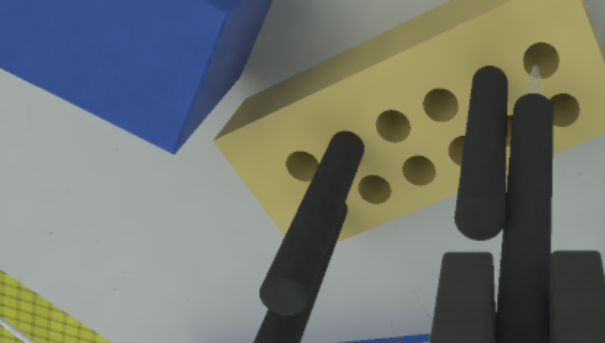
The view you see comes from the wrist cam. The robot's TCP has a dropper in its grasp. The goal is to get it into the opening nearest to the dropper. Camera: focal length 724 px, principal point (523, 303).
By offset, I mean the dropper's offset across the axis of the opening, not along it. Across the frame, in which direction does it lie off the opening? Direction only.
left
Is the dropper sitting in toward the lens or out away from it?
in
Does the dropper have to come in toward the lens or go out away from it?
out
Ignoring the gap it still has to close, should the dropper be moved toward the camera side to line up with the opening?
No
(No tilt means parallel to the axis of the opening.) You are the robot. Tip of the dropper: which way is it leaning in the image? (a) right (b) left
a
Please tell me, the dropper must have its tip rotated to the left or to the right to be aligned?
To the left.
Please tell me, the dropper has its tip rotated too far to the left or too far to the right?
Too far to the right.
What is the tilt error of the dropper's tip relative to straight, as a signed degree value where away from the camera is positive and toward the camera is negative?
-11°
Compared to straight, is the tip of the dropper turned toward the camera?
Yes
